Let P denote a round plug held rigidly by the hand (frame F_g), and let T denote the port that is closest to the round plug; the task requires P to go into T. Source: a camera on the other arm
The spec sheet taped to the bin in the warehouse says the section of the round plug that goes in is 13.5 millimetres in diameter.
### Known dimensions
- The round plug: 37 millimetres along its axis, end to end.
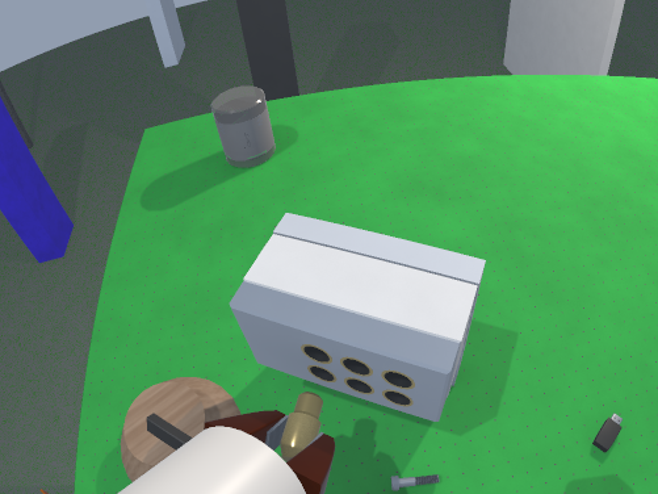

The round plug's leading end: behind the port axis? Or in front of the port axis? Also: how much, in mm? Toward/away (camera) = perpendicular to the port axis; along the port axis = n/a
0 mm
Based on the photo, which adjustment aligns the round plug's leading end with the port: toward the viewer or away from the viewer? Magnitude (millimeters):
0 mm
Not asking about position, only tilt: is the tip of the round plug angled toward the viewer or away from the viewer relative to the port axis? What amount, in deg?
3.2 deg away
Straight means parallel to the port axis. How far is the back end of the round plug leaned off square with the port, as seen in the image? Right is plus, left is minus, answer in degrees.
8.2°
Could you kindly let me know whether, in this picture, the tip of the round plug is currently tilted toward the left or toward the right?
The tip is tilted toward the left.
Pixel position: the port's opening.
(322, 373)
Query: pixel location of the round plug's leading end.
(311, 395)
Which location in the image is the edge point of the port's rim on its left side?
(310, 368)
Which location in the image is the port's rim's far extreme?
(320, 378)
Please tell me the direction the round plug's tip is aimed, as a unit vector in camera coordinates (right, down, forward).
[0.21, -0.80, 0.57]
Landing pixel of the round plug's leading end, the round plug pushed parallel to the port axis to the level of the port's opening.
(322, 373)
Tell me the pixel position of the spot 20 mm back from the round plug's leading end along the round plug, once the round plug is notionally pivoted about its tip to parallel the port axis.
(296, 428)
